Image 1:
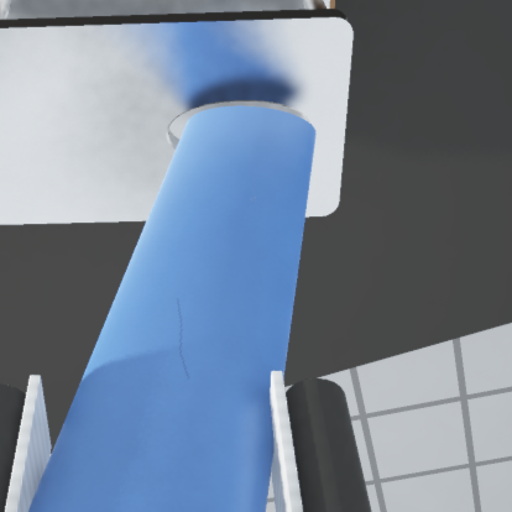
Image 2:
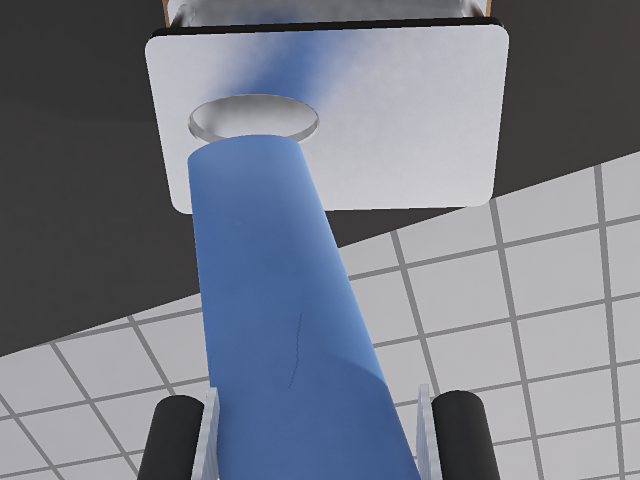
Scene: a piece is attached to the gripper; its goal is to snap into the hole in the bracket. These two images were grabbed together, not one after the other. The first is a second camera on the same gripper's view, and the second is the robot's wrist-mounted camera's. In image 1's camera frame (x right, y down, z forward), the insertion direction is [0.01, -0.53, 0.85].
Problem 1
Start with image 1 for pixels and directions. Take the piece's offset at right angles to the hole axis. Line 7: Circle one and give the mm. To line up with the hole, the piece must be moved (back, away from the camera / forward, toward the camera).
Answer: Back, away from the camera, 5 mm
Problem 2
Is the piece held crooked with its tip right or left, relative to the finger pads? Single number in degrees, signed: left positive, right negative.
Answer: -11
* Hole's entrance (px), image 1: [239, 132]
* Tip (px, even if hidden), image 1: [250, 128]
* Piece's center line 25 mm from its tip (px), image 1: [236, 181]
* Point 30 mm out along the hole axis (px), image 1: [248, 195]
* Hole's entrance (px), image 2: [253, 123]
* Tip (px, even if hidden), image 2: [244, 154]
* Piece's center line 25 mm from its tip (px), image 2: [256, 203]
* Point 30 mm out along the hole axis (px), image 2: [243, 180]
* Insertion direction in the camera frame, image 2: [0.01, -0.58, 0.81]
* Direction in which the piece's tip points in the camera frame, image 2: [-0.19, -0.56, 0.80]
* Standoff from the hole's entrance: 8 mm
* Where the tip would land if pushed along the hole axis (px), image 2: [247, 140]
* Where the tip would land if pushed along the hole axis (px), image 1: [248, 113]
